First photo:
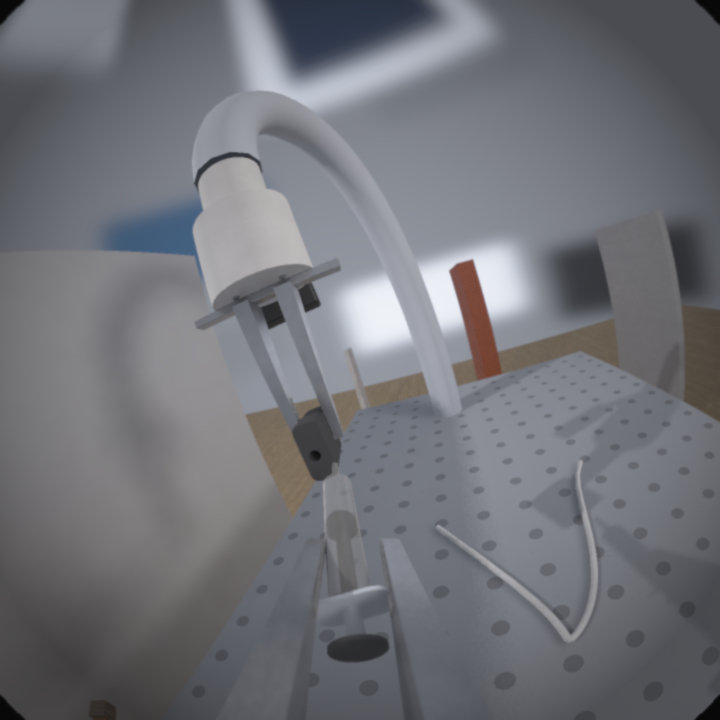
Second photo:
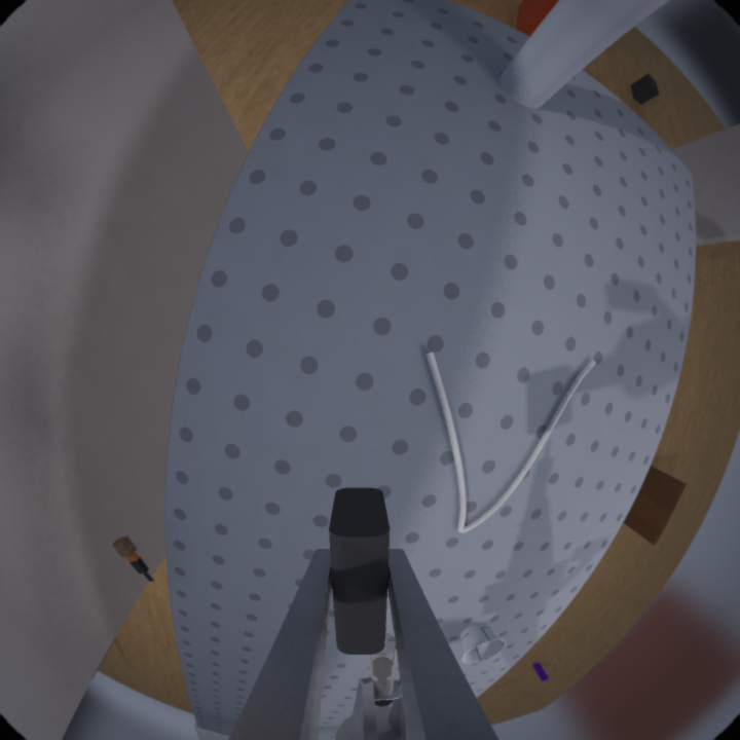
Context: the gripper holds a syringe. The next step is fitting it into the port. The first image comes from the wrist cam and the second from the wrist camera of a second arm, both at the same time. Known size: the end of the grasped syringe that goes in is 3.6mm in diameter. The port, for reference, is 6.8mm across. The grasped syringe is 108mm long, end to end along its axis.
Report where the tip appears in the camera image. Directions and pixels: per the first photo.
[335, 464]
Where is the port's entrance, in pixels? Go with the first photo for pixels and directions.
[315, 455]
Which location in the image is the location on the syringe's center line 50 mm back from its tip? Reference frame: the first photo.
[341, 523]
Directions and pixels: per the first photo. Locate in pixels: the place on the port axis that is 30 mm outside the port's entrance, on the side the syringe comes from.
[307, 474]
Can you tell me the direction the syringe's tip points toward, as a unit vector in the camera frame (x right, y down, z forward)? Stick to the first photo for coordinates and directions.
[-0.12, -0.17, 0.98]
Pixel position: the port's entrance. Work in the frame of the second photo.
[358, 618]
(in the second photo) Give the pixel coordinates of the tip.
[383, 622]
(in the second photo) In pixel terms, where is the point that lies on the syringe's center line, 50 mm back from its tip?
[382, 666]
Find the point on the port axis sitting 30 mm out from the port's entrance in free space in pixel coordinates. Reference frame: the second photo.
[359, 659]
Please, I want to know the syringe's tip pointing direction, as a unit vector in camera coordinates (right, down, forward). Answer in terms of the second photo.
[-0.02, -0.98, -0.20]
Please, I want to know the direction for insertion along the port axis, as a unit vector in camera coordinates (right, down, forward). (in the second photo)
[0.01, -1.00, -0.01]
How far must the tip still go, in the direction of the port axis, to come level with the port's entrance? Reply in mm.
9 mm
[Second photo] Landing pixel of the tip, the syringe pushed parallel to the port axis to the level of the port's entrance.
[383, 608]
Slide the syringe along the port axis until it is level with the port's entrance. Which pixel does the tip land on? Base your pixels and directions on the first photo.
[335, 459]
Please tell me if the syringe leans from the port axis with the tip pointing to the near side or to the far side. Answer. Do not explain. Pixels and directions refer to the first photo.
near side
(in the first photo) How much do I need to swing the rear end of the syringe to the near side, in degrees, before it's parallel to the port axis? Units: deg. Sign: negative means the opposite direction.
8
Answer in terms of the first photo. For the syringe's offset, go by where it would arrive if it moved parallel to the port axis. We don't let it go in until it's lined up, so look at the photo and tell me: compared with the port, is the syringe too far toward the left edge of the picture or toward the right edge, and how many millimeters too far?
Toward the right edge, 12 mm
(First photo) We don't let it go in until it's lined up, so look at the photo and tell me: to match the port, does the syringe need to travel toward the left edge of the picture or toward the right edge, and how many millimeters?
Toward the left edge, 12 mm
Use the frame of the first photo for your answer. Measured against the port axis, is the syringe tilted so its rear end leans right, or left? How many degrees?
right, 8°
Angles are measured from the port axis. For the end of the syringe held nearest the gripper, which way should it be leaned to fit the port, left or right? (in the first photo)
left
